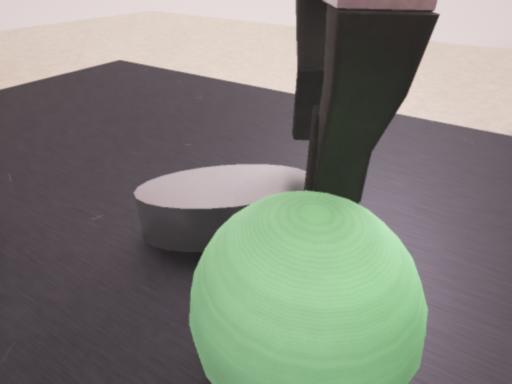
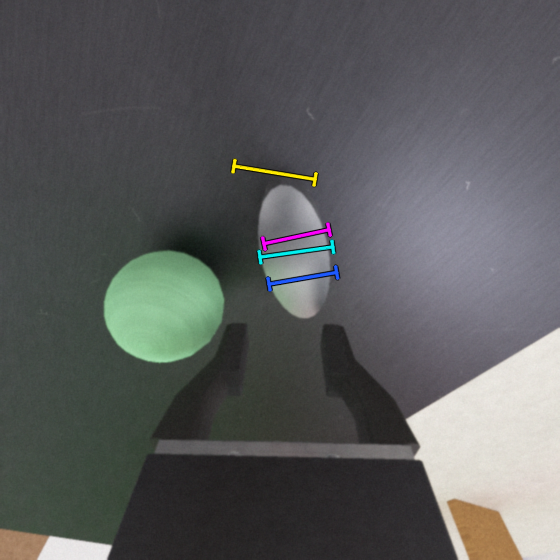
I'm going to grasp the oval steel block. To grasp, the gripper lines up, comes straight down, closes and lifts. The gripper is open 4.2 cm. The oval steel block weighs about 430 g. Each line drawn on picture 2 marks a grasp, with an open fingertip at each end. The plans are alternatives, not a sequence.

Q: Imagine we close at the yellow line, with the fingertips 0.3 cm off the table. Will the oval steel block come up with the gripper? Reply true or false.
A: false

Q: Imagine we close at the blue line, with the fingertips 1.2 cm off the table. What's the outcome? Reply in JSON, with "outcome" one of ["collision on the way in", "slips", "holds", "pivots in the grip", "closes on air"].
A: {"outcome": "holds"}

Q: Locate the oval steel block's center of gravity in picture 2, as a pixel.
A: [295, 251]
